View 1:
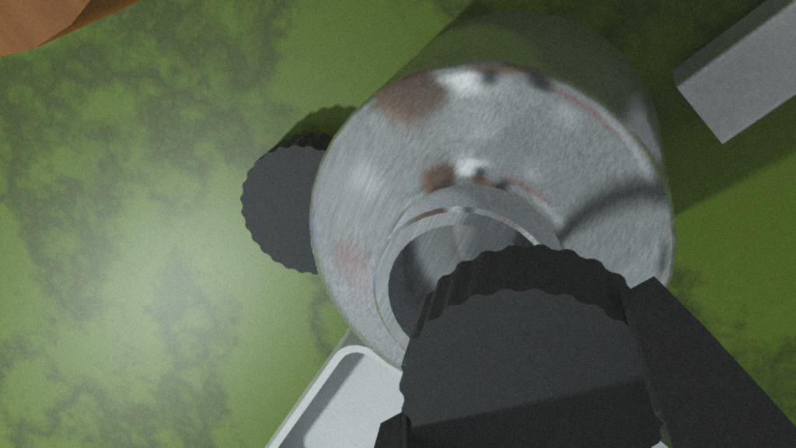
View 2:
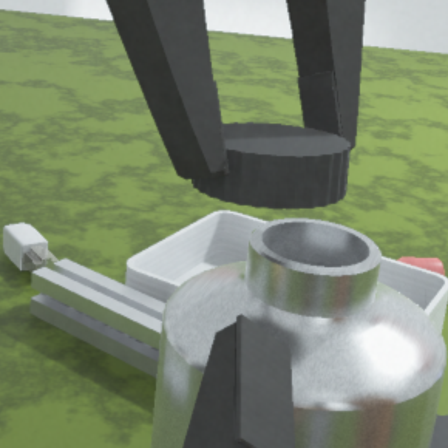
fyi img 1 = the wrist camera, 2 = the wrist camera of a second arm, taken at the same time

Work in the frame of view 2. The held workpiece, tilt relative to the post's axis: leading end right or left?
right

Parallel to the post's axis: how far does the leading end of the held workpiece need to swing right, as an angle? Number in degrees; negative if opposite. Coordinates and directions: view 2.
-3

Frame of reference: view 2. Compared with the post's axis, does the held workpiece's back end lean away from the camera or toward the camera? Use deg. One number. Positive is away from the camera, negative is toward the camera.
4

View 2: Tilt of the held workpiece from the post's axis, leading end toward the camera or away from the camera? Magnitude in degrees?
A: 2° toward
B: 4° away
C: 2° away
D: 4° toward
D
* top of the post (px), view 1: (464, 297)
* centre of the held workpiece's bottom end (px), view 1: (534, 351)
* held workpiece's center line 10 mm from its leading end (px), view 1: (530, 386)
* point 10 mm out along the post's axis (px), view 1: (455, 321)
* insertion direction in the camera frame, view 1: [0.24, -0.38, 0.89]
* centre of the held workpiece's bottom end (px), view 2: (268, 186)
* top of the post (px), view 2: (315, 243)
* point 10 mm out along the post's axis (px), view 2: (320, 210)
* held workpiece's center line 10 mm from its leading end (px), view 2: (271, 151)
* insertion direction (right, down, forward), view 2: [-0.11, 0.96, 0.26]
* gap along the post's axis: 15.5 mm
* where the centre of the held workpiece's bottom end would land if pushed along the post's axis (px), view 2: (262, 237)
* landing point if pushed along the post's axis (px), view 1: (541, 309)
